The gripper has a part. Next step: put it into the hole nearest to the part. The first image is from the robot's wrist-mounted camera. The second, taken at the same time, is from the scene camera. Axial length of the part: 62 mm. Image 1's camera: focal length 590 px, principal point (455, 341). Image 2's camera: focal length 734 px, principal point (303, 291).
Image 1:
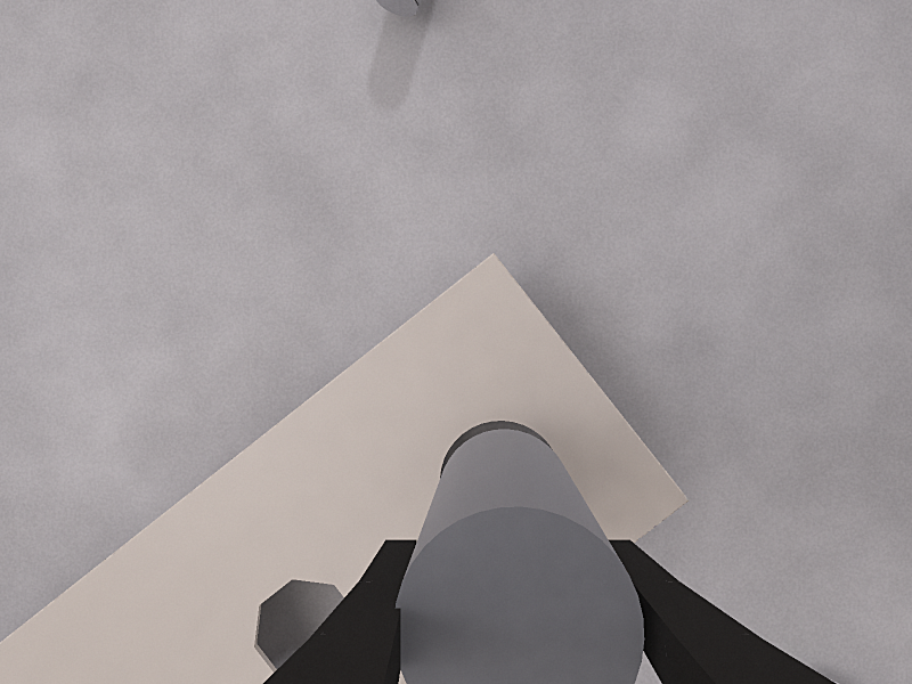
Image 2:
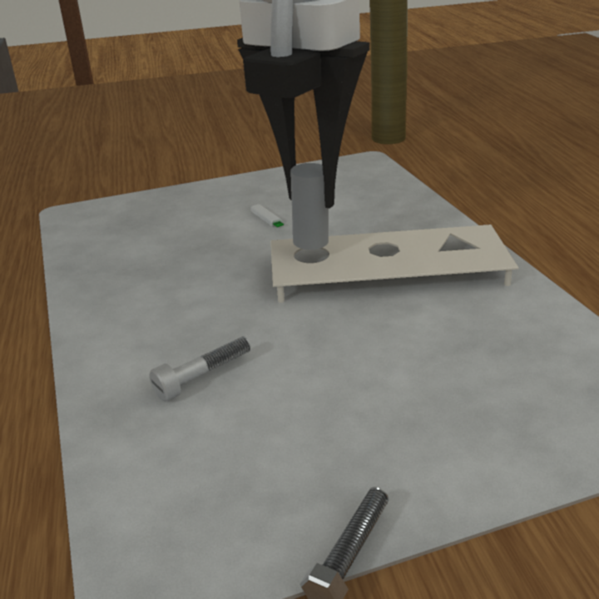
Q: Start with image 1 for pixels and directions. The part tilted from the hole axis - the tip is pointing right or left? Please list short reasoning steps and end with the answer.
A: Tip at (504, 495)
50 mm back along its center line: (513, 590)
If it were straight, that would be at (527, 590)
The difference has a component of 13.7 px left
At about 7.38 px/mm, that's 13.7 / 7.38 = 1.9 mm
Its rear end leans asin(1.9 / 50) = 2° that way, so its tip points right
Answer: right

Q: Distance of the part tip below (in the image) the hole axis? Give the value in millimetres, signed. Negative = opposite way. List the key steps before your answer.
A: Tip at (504, 495), hole at (500, 481)
Gap along the axis ≈ 12.4 mm
Pushed straight in, it lands at (501, 481)
Its miss has a component of 0.0 px down in the image
Scale that way ≈ 4.14 px/mm
Offset = 0.0 / 4.14 = 0.0 mm
Answer: 0.0
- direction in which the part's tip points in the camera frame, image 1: [0.06, 0.00, 1.00]
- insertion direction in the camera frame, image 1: [0.02, 0.00, 1.00]
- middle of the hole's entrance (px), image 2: (311, 254)
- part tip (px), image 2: (310, 241)
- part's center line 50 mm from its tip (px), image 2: (309, 184)
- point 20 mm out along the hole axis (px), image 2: (310, 232)
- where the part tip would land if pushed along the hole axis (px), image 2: (311, 254)

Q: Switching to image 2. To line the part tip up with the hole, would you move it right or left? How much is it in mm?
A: right, 0.1 mm
